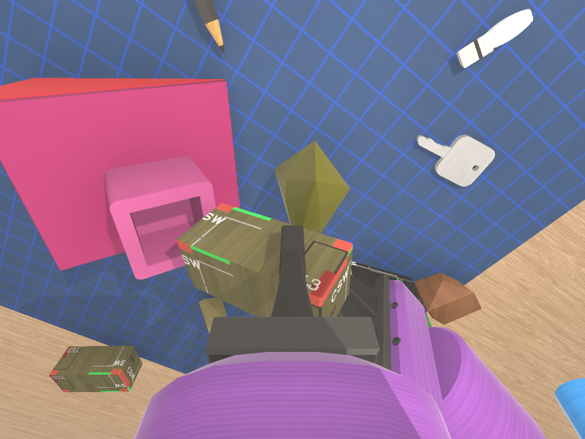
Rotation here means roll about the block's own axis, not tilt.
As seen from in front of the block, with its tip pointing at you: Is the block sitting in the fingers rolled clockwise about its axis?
Yes
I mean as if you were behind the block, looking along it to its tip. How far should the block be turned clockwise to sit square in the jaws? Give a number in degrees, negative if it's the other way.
7
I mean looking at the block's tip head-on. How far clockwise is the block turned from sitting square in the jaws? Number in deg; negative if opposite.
7
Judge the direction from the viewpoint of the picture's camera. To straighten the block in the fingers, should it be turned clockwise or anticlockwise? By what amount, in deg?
Clockwise, 7 degrees
